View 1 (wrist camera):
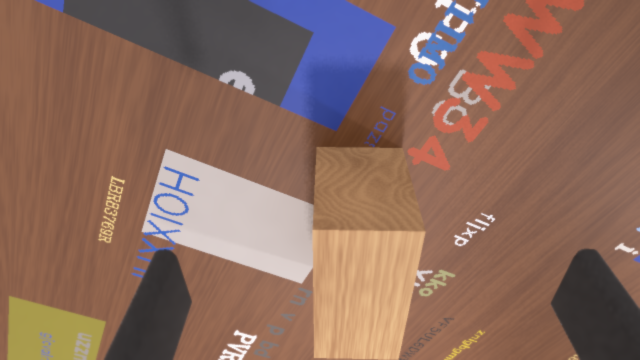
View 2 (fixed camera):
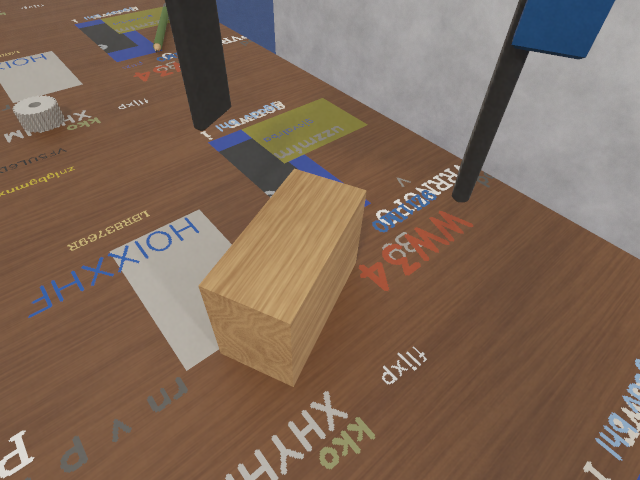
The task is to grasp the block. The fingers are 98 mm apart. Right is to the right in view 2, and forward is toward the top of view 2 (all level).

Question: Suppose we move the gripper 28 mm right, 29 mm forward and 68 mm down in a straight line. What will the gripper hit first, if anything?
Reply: The table
